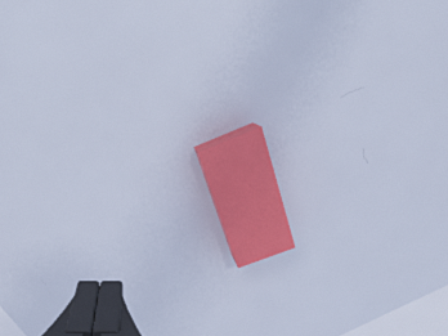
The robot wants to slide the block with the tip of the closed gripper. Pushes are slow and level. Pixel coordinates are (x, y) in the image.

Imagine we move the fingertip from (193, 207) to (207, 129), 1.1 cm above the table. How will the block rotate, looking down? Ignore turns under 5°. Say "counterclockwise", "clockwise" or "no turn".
clockwise
